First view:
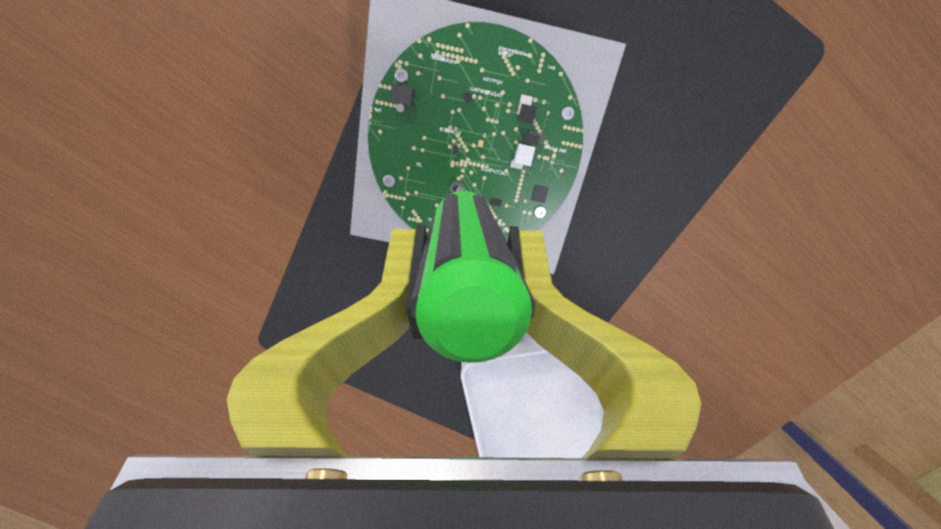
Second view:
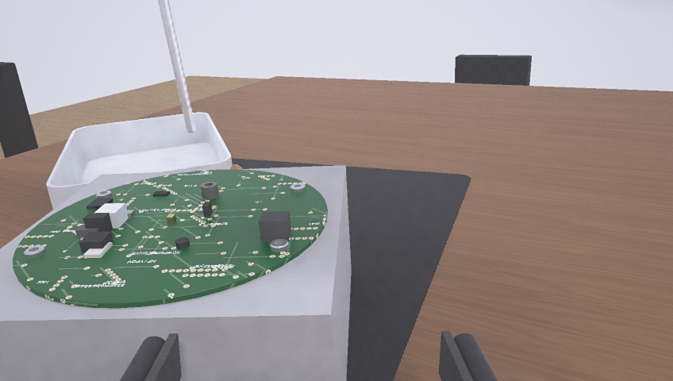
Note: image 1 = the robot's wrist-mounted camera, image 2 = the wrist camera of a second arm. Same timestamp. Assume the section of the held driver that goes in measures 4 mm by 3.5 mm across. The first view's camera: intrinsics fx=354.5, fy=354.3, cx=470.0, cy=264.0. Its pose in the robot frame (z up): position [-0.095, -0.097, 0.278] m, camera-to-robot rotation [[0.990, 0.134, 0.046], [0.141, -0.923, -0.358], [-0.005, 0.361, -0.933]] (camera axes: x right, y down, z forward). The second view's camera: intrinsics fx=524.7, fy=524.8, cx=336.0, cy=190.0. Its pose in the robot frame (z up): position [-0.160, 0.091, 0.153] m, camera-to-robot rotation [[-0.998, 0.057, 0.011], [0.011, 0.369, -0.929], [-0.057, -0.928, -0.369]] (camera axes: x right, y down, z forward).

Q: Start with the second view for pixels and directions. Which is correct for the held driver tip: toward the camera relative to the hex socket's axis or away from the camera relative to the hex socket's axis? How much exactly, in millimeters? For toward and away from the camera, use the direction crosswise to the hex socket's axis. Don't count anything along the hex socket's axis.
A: Toward, 3.1 mm
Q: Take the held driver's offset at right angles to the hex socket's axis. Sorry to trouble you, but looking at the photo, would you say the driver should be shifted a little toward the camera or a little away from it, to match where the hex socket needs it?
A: away
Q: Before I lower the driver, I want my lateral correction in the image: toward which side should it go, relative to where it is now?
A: The right.
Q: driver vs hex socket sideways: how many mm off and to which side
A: 3.6 mm, left
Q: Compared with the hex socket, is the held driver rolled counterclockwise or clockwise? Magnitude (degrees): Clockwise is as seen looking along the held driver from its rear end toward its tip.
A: Unclear from this view: probably between 8° clockwise and 25° counterclockwise. A closer look or another angle would help.
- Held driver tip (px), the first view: (460, 189)
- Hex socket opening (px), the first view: (456, 188)
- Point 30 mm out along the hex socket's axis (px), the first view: (453, 198)
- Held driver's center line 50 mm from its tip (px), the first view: (462, 210)
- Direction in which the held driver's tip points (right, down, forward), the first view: [-0.04, -0.35, 0.93]
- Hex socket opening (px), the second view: (208, 184)
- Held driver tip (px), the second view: (191, 131)
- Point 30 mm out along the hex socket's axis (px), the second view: (198, 119)
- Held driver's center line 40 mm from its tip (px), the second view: (170, 35)
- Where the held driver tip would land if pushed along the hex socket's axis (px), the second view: (201, 188)
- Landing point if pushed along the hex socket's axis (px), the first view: (461, 182)
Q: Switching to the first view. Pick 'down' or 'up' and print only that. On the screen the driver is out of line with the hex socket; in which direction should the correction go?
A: down
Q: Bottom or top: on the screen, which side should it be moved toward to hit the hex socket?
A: bottom
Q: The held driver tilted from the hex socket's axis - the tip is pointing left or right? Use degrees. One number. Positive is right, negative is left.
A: -3
